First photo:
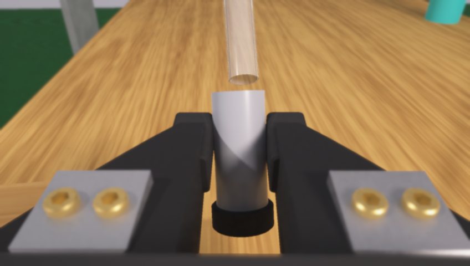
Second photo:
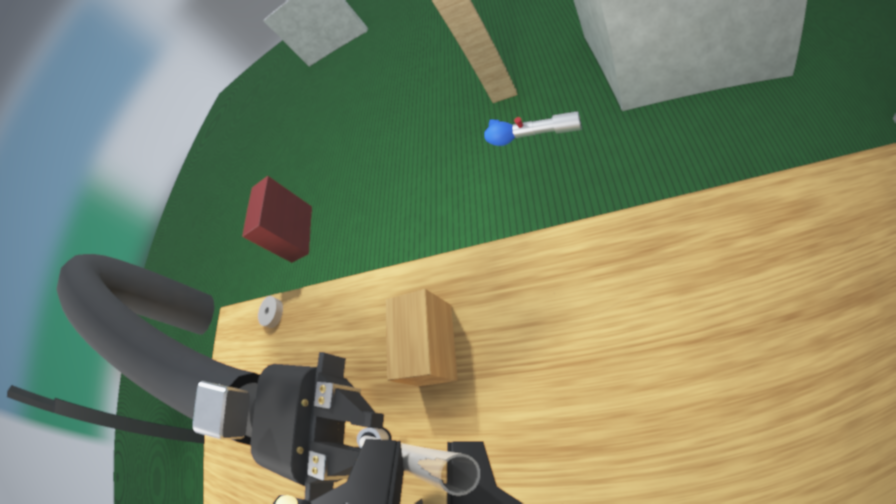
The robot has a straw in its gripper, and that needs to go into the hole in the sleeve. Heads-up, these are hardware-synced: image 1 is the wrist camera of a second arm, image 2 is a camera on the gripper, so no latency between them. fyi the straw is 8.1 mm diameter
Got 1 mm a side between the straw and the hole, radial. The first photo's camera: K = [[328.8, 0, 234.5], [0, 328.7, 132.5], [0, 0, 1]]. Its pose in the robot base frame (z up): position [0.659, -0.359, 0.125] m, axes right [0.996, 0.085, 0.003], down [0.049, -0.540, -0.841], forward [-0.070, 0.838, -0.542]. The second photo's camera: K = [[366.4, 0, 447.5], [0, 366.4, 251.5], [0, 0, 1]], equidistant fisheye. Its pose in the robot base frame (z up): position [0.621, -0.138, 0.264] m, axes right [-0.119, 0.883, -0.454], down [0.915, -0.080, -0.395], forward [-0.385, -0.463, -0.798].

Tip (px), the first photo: x=243, y=79
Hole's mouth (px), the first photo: x=237, y=91
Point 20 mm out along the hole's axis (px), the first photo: x=234, y=15
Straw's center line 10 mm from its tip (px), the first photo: x=241, y=45
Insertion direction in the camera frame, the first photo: [0.04, 0.99, 0.10]
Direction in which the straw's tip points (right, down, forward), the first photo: [0.06, 0.98, -0.21]
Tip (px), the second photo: x=366, y=442
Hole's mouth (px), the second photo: x=368, y=439
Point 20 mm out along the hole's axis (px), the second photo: x=361, y=440
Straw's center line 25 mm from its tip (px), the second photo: x=371, y=444
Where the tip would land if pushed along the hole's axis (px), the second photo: x=367, y=442
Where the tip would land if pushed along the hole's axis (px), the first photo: x=244, y=91
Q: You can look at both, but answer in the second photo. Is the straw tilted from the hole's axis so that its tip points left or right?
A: Left
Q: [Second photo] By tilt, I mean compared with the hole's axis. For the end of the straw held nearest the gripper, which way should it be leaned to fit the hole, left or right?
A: left
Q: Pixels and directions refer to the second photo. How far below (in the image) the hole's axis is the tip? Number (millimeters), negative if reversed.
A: 2
